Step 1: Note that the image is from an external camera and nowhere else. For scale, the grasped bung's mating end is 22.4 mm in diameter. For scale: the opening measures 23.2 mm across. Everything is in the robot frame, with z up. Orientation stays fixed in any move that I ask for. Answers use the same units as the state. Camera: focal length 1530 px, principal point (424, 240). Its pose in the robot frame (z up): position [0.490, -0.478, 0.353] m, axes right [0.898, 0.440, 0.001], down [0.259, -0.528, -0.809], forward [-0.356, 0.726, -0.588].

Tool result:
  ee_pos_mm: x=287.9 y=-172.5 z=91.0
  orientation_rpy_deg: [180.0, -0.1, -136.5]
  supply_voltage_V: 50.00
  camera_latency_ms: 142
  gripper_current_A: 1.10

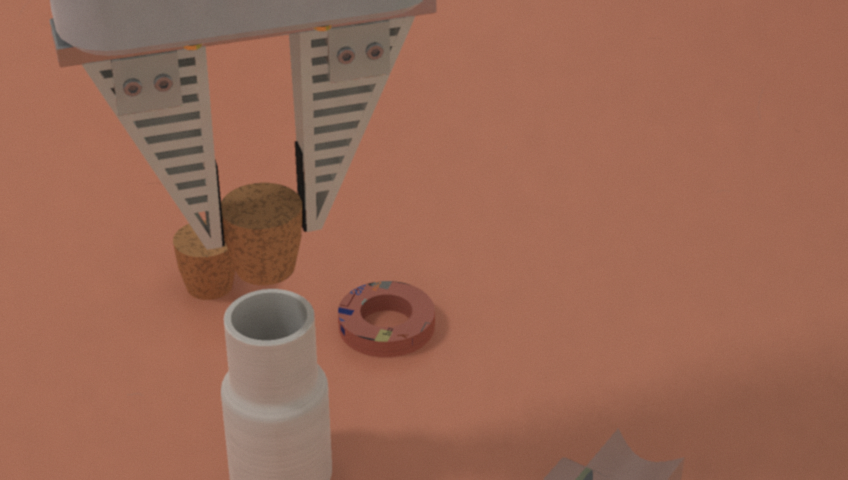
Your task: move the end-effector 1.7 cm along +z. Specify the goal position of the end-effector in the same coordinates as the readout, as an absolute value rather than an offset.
x=287.9 y=-172.5 z=108.0

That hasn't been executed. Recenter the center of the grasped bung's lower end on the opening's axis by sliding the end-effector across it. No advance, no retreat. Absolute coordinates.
x=287.9 y=-172.5 z=91.0

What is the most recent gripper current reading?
1.10 A
